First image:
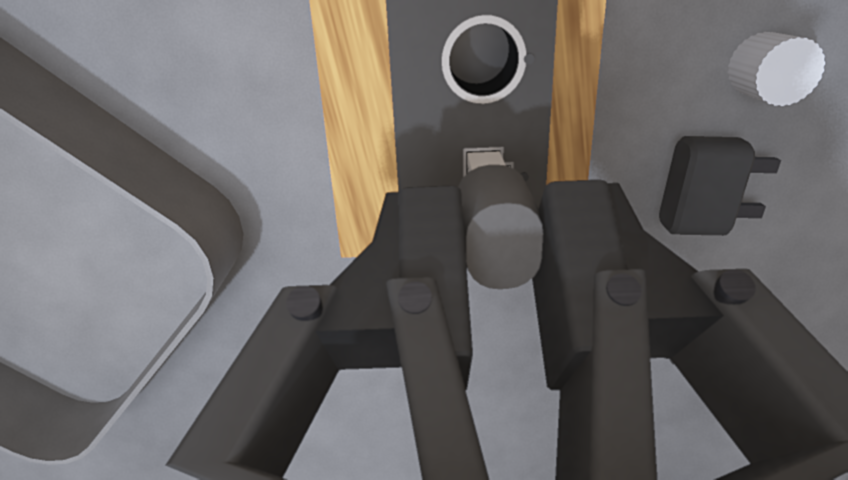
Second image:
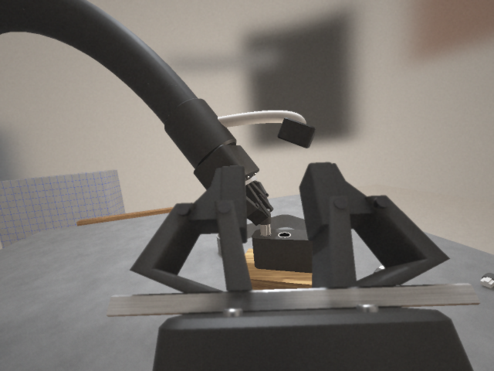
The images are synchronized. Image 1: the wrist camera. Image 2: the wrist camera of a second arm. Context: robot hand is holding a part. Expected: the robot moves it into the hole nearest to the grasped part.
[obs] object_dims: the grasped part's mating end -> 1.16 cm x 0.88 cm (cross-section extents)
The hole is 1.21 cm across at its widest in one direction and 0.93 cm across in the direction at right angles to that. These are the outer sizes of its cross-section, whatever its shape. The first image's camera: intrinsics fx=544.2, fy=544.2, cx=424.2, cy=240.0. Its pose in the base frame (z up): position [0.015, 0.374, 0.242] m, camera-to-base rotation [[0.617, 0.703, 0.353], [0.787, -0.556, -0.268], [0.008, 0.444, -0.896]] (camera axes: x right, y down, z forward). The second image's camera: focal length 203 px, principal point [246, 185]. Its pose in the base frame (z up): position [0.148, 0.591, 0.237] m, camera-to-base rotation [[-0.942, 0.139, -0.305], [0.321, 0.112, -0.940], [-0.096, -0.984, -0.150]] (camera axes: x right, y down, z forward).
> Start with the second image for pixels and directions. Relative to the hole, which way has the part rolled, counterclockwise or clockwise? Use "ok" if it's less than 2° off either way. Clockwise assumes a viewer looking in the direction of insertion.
ok
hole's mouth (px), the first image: [483, 178]
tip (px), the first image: [483, 178]
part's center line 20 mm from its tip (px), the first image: [494, 216]
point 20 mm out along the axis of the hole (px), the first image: [494, 216]
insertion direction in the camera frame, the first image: [-0.01, -0.44, 0.90]
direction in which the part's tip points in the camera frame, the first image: [-0.01, -0.44, 0.90]
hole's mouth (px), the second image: [265, 234]
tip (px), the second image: [265, 234]
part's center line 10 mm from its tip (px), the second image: [265, 226]
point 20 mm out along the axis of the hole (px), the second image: [264, 219]
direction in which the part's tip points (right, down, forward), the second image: [0.10, 0.98, 0.15]
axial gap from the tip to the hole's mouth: 0 mm
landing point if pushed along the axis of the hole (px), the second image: [265, 234]
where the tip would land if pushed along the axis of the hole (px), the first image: [483, 178]

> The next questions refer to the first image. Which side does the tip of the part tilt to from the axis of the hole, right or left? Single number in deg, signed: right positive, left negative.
0.0
